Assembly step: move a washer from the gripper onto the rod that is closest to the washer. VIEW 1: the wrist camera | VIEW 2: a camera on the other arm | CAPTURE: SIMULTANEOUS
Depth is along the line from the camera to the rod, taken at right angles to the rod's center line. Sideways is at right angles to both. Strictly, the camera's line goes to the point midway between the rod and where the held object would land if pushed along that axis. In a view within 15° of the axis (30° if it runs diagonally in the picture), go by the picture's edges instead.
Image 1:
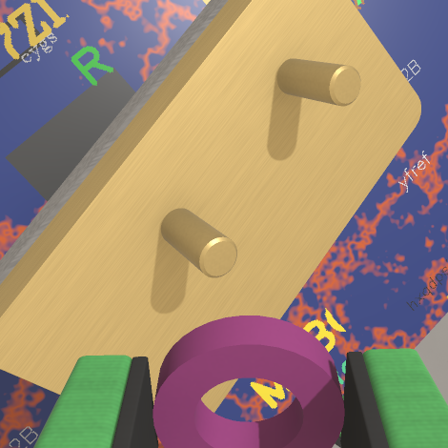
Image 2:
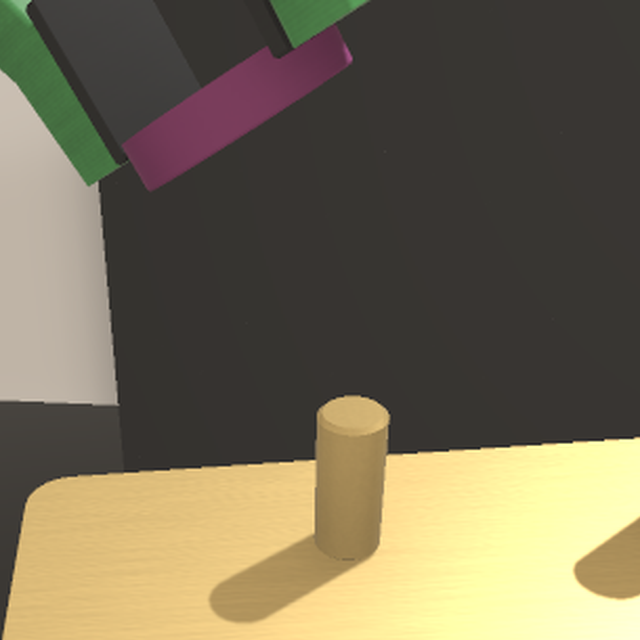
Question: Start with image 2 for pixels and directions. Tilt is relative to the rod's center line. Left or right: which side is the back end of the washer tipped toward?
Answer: Left

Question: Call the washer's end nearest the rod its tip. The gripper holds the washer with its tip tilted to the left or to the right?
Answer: The tip is tilted to the right.

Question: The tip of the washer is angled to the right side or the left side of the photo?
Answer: It is angled to the right side.

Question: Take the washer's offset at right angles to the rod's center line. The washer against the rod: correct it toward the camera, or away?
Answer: toward the camera

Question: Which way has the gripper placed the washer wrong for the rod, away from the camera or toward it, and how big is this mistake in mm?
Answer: Away from the camera, 7.0 mm.

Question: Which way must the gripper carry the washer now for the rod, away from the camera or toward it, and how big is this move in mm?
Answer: Toward the camera, 7.0 mm.

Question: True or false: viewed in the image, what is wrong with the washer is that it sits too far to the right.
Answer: False

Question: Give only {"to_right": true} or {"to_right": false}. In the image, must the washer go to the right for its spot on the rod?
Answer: {"to_right": true}

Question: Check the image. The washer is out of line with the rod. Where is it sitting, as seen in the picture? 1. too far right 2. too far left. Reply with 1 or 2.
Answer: 2

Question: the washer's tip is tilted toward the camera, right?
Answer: yes

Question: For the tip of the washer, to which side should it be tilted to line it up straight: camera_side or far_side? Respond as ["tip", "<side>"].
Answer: ["tip", "far_side"]
